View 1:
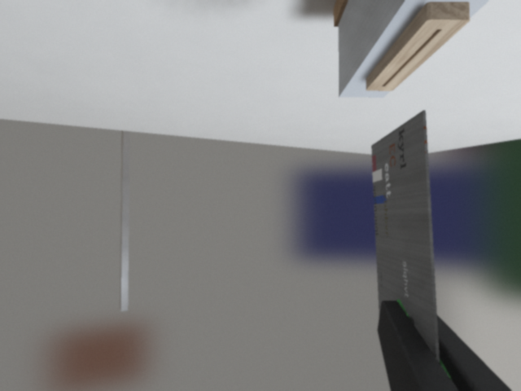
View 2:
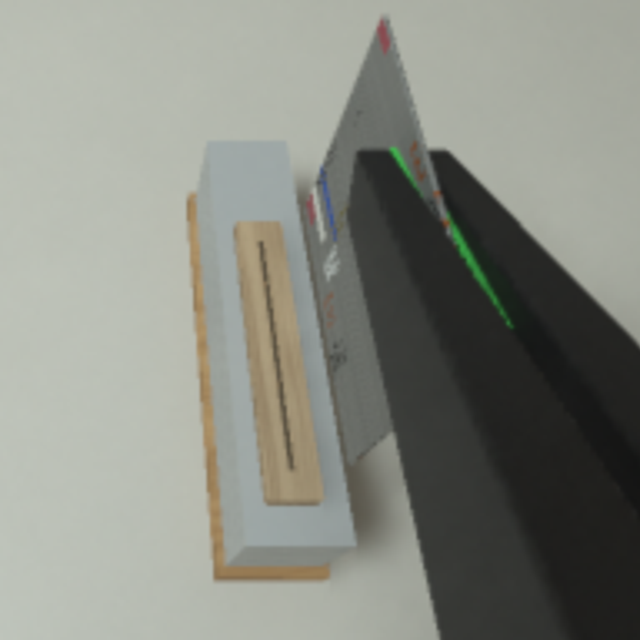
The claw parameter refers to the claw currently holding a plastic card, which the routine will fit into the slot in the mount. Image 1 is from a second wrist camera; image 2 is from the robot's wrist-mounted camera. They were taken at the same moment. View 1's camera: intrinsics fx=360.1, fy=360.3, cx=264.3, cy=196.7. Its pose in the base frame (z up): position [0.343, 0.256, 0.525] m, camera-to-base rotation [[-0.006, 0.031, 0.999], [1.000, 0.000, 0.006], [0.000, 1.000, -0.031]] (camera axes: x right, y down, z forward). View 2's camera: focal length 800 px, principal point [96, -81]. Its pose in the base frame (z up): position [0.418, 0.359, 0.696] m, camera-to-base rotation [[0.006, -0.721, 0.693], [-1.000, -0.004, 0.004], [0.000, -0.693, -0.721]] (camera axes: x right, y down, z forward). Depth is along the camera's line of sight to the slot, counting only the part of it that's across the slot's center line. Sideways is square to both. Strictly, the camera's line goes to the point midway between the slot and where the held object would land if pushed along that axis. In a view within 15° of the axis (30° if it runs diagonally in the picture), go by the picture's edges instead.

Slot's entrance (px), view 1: [406, 63]
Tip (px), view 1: [393, 130]
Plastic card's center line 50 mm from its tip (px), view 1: [399, 262]
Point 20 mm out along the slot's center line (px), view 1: [406, 113]
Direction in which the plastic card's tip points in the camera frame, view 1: [-0.03, -1.00, 0.06]
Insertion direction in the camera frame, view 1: [0.00, -1.00, 0.03]
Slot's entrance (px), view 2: [275, 345]
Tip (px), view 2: [325, 326]
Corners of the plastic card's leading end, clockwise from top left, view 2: [304, 217], [307, 217], [351, 457], [346, 457]
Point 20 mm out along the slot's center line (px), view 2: [288, 319]
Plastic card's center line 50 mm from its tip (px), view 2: [374, 245]
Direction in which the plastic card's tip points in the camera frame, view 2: [0.03, 0.67, 0.74]
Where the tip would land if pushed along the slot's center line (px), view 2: [303, 361]
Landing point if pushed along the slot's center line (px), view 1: [392, 59]

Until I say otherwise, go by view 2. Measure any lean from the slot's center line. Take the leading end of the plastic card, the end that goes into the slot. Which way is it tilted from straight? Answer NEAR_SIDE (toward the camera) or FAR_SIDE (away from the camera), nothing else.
FAR_SIDE

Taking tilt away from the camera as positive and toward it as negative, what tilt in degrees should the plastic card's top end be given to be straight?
+2°

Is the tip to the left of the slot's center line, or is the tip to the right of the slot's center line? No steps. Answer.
Right
